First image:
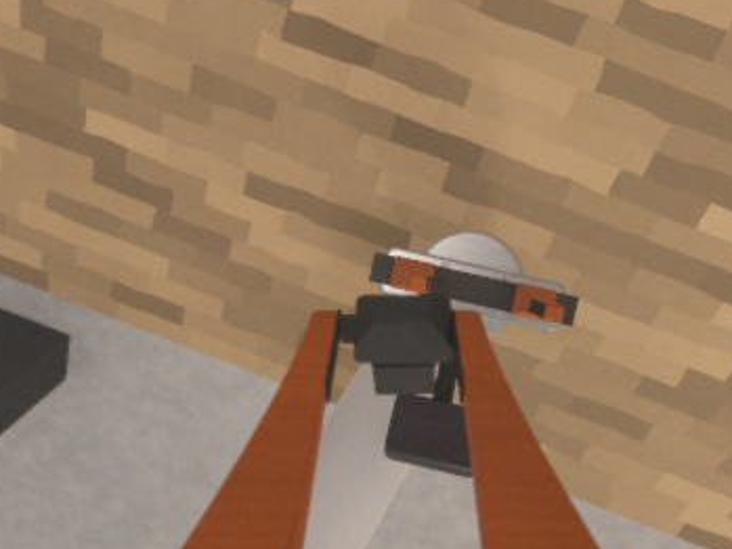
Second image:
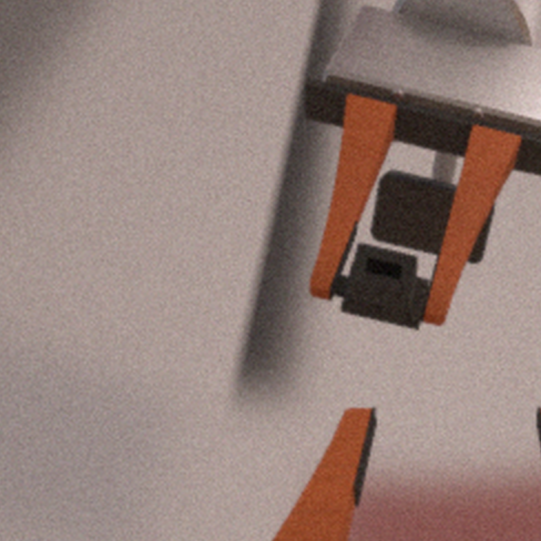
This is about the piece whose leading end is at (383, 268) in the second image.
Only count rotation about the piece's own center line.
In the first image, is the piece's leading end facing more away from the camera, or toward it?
Away

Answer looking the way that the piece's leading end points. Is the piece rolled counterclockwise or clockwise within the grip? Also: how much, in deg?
0°
